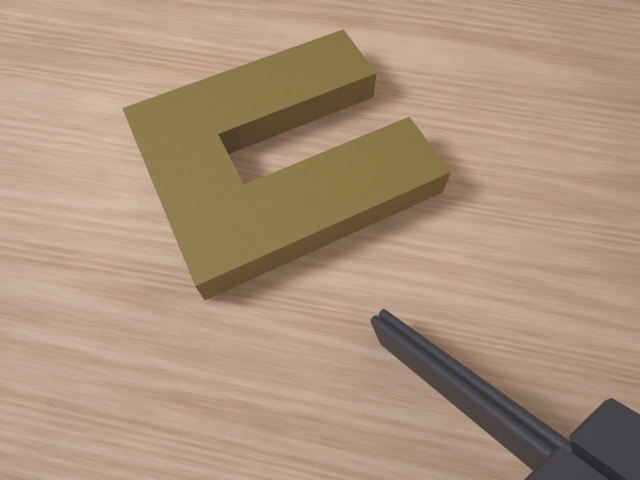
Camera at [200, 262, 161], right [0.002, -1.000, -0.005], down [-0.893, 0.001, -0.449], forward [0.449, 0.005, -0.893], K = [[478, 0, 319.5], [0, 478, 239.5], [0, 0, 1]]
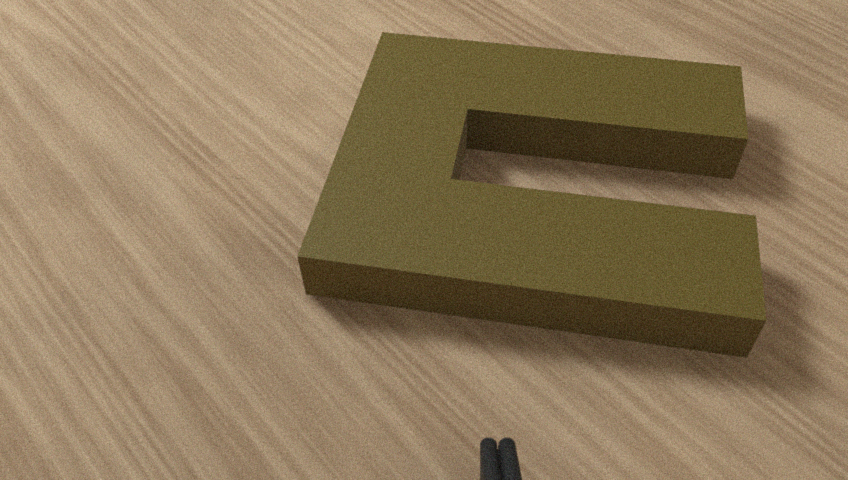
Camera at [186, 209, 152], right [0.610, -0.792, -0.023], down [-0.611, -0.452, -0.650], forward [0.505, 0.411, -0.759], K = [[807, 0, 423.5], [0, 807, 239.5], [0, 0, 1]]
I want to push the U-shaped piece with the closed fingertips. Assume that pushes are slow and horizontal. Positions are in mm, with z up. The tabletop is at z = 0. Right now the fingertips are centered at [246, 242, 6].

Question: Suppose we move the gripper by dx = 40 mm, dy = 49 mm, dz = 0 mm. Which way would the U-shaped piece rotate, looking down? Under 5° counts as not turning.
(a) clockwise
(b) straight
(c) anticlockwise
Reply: a

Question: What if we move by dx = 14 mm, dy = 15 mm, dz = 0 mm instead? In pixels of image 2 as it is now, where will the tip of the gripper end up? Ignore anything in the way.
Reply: [472, 376]
